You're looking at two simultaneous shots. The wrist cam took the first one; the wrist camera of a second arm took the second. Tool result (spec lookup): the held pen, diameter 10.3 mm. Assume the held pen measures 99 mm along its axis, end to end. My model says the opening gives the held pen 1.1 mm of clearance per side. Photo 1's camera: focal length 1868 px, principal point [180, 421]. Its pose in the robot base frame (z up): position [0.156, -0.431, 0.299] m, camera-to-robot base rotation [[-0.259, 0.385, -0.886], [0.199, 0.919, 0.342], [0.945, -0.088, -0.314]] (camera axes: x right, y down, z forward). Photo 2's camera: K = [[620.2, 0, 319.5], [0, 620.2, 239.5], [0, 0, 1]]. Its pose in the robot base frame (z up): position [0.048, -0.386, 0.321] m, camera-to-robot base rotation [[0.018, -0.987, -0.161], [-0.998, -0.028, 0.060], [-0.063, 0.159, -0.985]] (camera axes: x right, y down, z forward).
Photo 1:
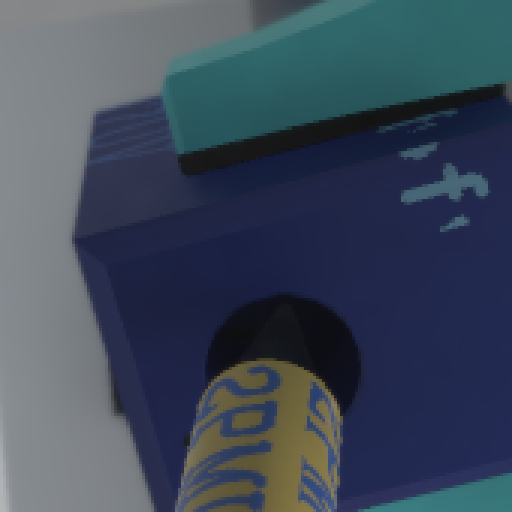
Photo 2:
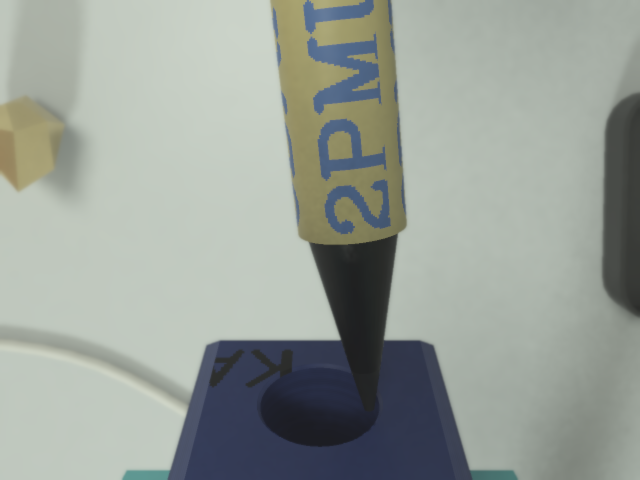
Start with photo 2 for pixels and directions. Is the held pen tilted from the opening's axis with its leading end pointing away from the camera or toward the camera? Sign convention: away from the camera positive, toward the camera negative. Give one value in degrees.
-9

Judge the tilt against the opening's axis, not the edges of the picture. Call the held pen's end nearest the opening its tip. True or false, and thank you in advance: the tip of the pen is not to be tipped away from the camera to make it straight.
False

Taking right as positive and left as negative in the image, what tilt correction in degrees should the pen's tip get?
-6°

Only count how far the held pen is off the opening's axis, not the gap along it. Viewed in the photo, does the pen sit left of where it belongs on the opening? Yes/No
No

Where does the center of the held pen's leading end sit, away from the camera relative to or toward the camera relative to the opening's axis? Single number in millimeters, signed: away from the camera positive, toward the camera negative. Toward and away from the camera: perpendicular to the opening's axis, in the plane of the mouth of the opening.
-1

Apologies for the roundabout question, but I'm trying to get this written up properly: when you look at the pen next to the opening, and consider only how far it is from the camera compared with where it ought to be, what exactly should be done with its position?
Move it farther from the camera
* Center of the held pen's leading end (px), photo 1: [285, 309]
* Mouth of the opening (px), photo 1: [283, 371]
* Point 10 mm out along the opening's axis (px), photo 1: [291, 414]
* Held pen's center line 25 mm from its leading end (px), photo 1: [262, 466]
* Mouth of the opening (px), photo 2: [319, 401]
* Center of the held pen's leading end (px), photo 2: [369, 408]
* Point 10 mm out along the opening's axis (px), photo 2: [319, 320]
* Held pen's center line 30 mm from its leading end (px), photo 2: [341, 112]
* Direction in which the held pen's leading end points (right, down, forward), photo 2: [0.11, 0.95, 0.28]
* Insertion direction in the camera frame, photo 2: [0.00, 0.91, 0.42]
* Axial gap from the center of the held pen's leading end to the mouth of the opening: 0 mm
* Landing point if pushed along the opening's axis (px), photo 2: [369, 410]
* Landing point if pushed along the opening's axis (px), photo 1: [285, 308]

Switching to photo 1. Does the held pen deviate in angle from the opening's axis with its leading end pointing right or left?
Right
